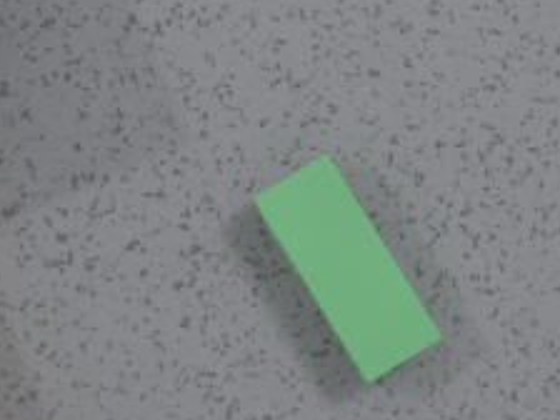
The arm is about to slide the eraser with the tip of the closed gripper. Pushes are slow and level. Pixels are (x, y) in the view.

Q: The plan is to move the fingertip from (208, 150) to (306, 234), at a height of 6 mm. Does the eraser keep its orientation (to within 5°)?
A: Yes
